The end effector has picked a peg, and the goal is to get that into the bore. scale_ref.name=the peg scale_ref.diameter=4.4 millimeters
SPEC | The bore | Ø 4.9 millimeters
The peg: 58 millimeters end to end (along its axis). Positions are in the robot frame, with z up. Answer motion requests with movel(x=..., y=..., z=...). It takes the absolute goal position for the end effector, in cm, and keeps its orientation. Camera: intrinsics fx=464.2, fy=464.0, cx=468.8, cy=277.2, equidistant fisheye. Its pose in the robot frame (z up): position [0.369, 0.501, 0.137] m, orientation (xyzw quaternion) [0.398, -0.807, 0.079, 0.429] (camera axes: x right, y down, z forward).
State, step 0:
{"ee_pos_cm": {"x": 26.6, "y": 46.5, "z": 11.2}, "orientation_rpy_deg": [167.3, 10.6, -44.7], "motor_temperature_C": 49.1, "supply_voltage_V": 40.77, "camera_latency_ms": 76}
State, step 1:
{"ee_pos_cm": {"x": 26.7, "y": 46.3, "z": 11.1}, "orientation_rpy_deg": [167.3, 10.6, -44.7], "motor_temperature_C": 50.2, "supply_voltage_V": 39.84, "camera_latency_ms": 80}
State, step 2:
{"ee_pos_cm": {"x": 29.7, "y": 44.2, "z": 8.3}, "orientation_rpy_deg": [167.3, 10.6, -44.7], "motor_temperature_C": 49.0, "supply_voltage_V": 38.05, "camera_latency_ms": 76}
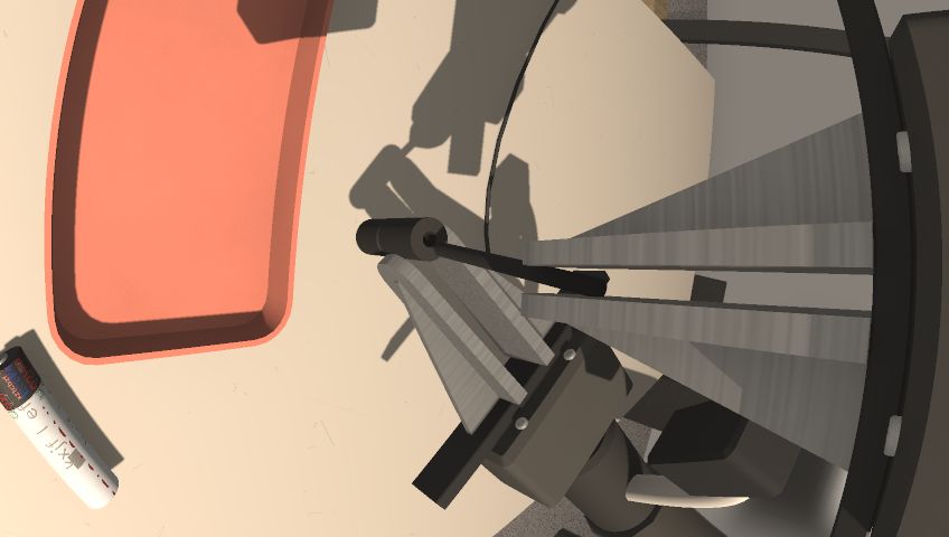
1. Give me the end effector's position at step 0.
{"x": 26.6, "y": 46.5, "z": 11.2}
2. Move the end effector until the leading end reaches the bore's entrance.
movel(x=29.9, y=44.1, z=7.8)
